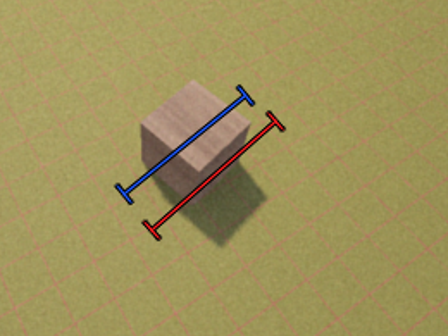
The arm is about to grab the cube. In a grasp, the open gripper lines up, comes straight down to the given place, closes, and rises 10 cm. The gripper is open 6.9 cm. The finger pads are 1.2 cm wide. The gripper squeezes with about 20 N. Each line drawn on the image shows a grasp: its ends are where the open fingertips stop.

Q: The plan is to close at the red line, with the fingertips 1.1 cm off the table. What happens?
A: It's held firmly, and lifts cleanly.
